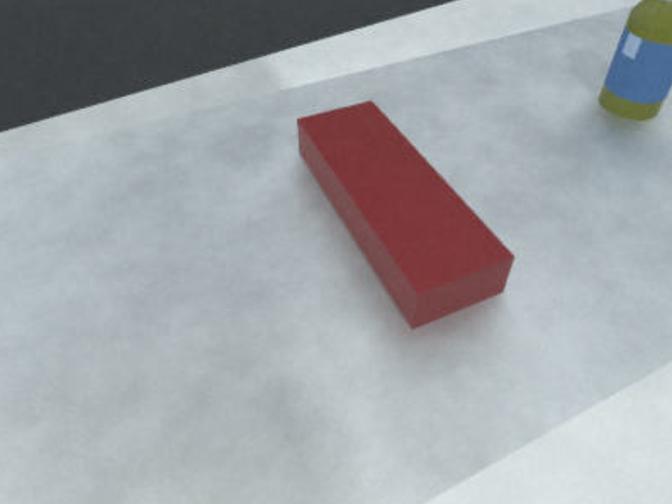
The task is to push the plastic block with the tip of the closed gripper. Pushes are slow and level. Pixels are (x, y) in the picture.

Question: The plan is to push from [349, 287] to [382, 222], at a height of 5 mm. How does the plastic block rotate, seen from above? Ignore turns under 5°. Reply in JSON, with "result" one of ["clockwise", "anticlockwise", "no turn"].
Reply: {"result": "anticlockwise"}
